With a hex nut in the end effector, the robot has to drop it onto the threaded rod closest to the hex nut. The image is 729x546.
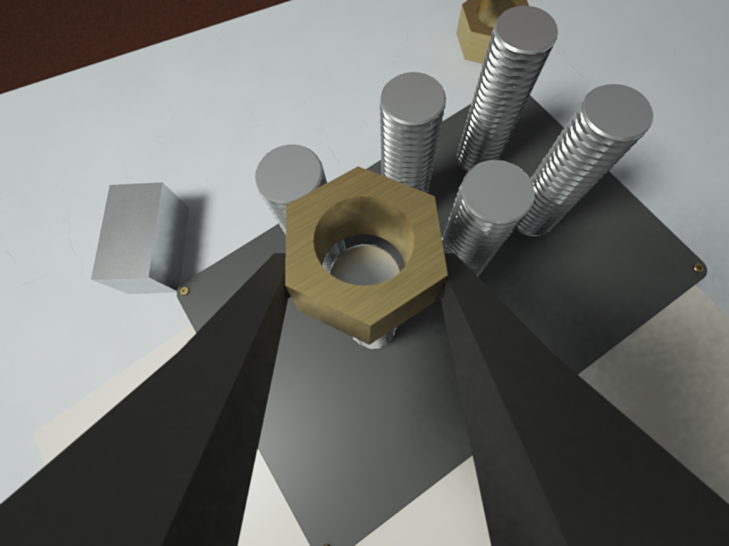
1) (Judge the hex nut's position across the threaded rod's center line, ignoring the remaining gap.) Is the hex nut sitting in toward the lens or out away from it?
out

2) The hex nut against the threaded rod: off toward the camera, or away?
away

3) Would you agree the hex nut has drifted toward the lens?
No

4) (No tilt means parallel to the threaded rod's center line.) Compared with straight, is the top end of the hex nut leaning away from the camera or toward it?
Away

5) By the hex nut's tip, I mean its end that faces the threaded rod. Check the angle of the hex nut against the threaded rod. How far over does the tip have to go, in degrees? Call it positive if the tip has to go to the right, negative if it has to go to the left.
+4°

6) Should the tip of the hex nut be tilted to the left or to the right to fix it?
The tip should be tilted to the right.
